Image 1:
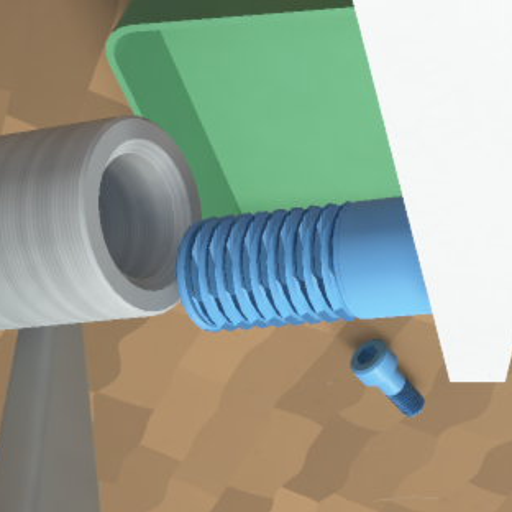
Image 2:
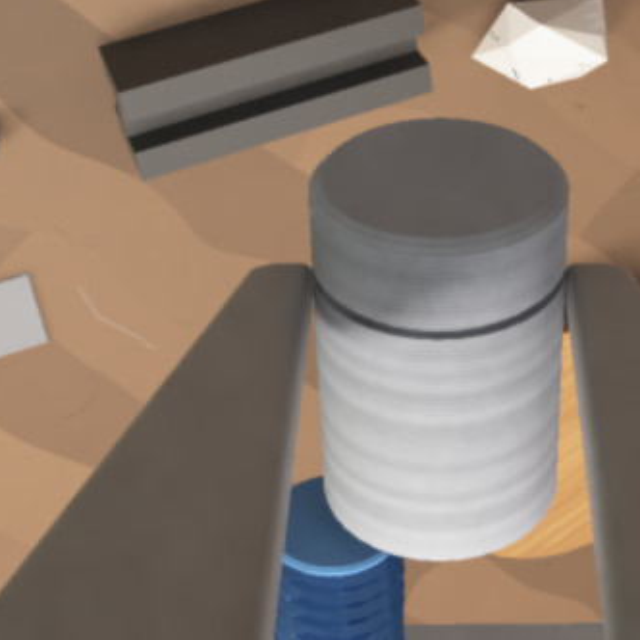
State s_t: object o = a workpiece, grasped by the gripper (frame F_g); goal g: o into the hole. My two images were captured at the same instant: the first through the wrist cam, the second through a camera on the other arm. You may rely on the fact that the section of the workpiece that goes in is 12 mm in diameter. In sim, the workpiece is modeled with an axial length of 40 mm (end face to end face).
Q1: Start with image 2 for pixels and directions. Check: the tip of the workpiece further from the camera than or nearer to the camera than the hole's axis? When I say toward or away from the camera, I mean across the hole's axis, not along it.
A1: nearer
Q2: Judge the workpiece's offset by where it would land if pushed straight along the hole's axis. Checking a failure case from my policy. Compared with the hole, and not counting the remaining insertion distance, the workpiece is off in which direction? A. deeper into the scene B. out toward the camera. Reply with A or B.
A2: B
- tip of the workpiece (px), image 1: [205, 275]
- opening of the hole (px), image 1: [148, 214]
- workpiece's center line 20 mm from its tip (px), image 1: [383, 257]
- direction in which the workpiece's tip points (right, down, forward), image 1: [-0.95, 0.10, 0.30]
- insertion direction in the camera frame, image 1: [-0.94, 0.11, 0.31]
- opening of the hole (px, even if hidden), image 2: [440, 478]
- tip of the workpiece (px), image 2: [334, 519]
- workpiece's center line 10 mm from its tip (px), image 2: [336, 605]
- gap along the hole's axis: 1 mm
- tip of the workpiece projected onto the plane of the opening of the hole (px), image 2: [333, 506]
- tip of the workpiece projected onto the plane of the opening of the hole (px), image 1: [194, 276]
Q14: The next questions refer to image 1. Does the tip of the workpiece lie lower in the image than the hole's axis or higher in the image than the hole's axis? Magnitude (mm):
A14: lower, 7 mm
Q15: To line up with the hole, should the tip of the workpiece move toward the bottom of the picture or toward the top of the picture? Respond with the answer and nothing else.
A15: up
